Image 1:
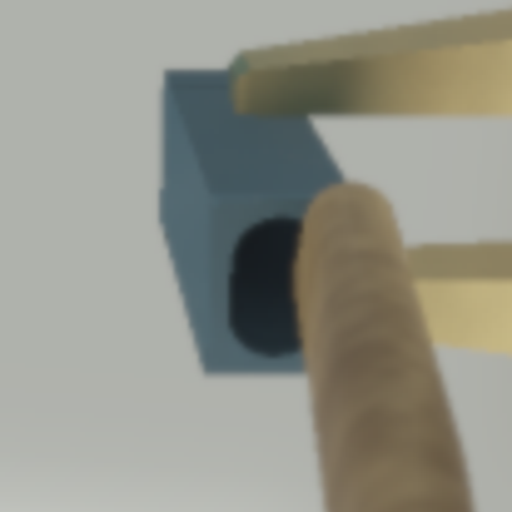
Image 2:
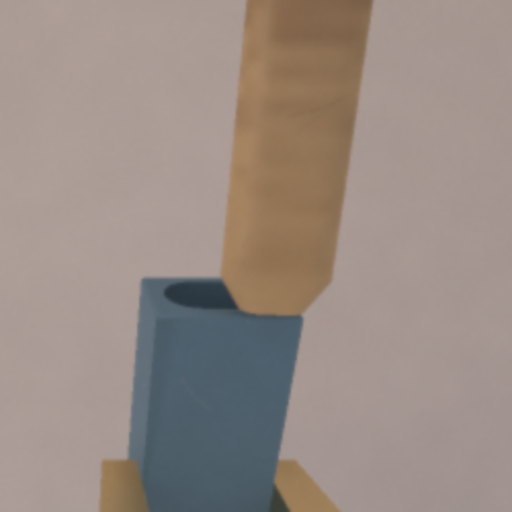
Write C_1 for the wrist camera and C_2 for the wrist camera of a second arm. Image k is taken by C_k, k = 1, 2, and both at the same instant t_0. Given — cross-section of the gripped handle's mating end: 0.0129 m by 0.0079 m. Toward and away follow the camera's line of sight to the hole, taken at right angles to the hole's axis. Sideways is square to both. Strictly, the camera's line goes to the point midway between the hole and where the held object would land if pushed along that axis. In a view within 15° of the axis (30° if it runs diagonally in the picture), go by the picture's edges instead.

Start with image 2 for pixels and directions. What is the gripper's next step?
Swing the gripped handle's rear end 6.4° toward the viewer, pivoting on its leading end. Roll it 7.0° anticlockwise, as seen from its rear end. Move the gripped handle 6.6 mm to the left and 3.6 mm away from the viewer. Then slide it straight in.
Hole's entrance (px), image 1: [278, 287]
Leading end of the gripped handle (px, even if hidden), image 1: [341, 235]
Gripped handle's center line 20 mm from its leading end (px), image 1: [359, 320]
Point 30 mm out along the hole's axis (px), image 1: [338, 432]
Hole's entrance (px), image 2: [218, 294]
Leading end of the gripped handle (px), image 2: [271, 308]
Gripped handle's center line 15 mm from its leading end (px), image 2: [286, 183]
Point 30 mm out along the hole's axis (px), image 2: [249, 43]
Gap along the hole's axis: 0.4 mm
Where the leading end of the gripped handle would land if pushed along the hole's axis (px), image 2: [270, 312]
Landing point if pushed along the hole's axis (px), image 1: [340, 234]
